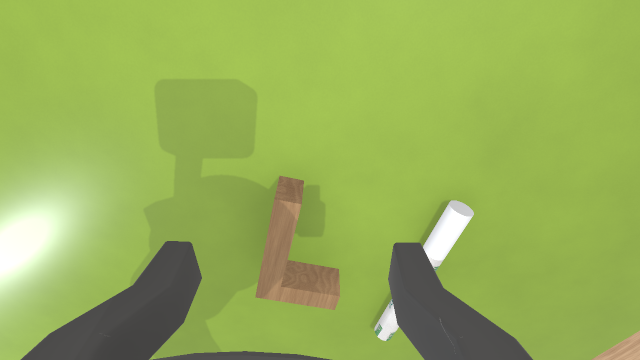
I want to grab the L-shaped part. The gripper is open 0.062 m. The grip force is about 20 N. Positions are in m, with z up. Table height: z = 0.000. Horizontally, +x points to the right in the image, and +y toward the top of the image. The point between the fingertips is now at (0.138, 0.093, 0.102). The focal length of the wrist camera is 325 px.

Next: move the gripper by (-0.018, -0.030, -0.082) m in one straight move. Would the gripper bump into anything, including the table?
No.

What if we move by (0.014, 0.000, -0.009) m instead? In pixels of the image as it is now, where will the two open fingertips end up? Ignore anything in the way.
(245, 242) and (425, 243)

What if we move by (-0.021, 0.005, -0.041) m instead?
(177, 179) and (325, 179)
